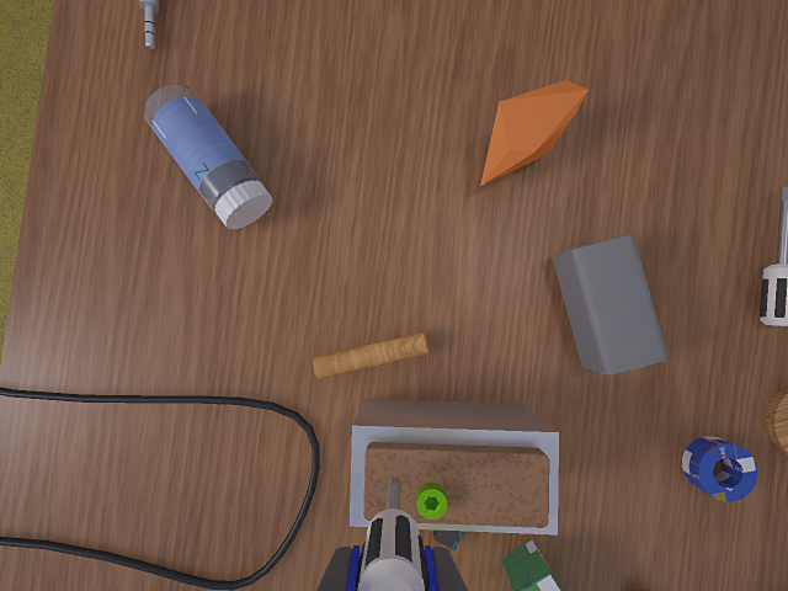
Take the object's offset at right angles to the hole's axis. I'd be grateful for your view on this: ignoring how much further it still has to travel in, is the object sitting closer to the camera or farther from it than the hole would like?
closer
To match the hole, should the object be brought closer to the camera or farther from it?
Farther
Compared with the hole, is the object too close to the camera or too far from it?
Too close
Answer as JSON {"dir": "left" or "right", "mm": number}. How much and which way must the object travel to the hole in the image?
{"dir": "right", "mm": 18}
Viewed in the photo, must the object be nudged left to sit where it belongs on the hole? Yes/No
No
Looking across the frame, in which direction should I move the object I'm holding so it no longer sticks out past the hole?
To the right.
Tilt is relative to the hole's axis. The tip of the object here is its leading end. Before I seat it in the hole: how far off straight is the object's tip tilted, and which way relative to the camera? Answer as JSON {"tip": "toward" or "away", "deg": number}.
{"tip": "away", "deg": 4}
